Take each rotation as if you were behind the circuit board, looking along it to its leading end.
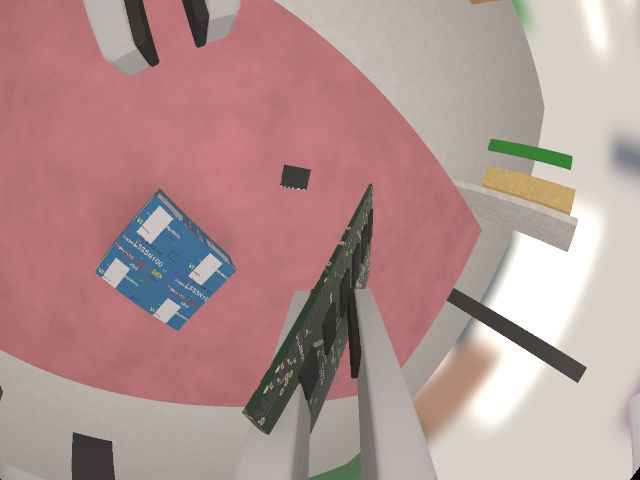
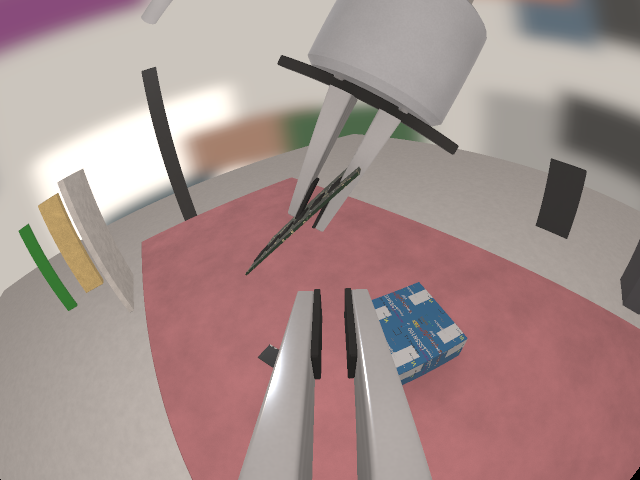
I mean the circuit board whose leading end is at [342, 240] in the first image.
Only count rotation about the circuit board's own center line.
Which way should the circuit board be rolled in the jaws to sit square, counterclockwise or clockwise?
Clockwise
